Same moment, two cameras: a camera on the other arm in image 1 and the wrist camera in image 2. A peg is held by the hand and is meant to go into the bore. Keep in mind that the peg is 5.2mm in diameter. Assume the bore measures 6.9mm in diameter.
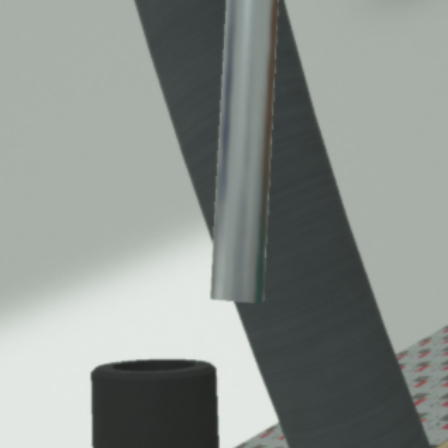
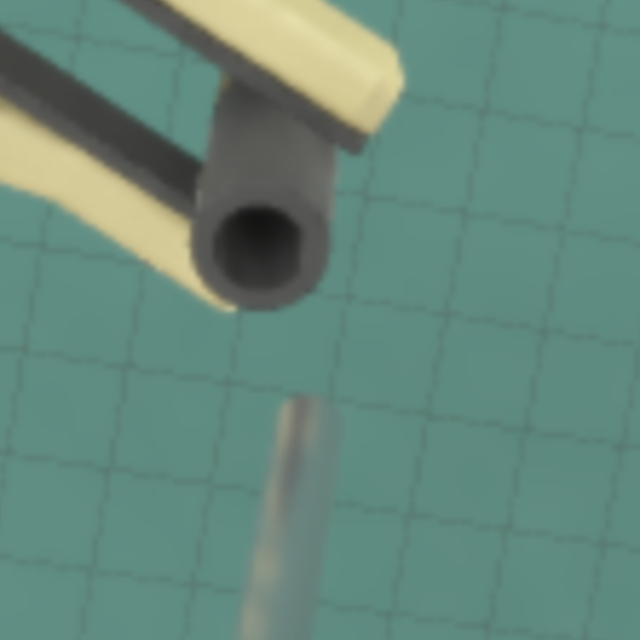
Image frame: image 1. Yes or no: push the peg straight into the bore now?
No. Tilt the peg's tail end 5.2 deg left, pivoting on its leading end. Shift the peg 7.6 mm left and 10.2 mm closer to the camera. Then guide it straight in.
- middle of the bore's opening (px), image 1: (153, 365)
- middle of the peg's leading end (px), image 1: (236, 300)
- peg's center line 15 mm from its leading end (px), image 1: (244, 148)
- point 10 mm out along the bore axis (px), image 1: (150, 244)
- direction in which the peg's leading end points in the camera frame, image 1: [-0.06, 1.00, -0.08]
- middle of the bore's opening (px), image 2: (259, 248)
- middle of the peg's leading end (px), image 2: (309, 426)
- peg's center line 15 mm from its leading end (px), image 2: (290, 535)
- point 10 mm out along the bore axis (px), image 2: (252, 303)
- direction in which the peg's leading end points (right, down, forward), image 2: [0.10, -0.50, 0.86]
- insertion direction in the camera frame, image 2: [0.04, -0.43, 0.90]
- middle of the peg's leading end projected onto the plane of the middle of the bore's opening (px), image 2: (311, 398)
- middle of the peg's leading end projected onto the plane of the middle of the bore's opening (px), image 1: (238, 350)
